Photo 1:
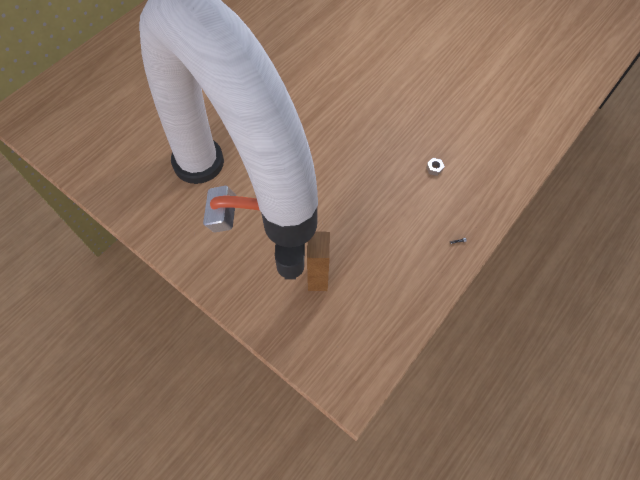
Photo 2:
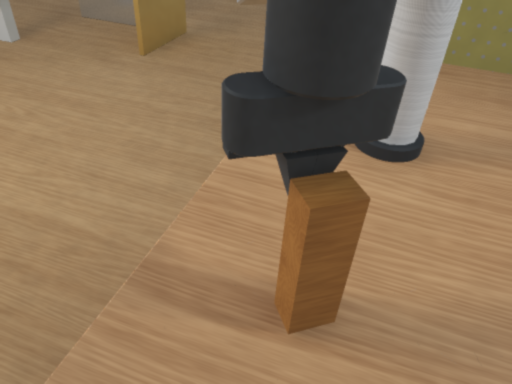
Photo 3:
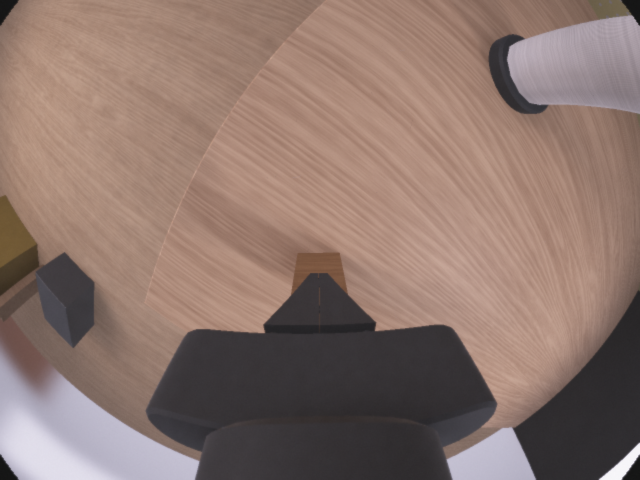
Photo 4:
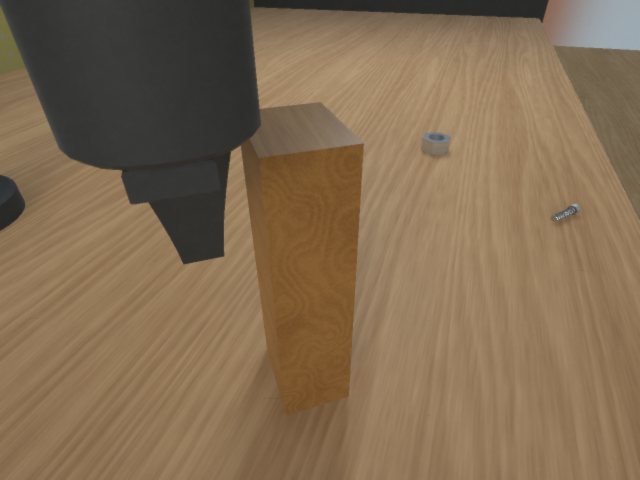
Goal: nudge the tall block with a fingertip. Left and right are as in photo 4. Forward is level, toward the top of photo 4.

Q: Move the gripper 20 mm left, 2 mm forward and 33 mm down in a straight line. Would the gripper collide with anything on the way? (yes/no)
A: no
